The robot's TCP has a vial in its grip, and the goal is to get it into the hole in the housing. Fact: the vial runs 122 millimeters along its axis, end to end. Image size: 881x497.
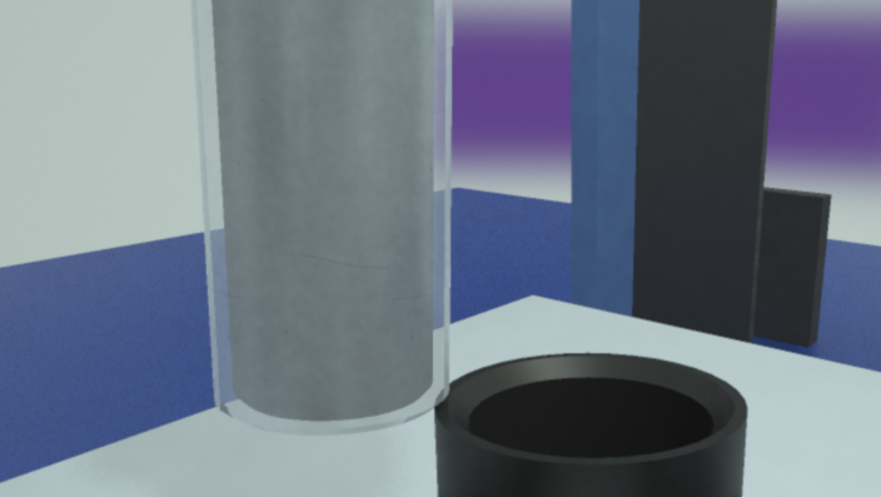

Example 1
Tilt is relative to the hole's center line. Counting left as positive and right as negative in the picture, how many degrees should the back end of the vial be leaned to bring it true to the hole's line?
2°
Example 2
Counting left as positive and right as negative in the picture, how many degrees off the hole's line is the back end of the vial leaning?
-2°
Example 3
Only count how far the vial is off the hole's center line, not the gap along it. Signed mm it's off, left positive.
25.5 mm
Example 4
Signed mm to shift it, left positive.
-25.5 mm
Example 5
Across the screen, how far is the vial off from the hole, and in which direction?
25.5 mm to the left
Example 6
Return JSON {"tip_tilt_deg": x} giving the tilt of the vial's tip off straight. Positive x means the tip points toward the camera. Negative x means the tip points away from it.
{"tip_tilt_deg": 2}
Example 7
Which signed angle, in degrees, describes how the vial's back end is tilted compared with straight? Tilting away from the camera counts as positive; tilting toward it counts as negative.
+2°
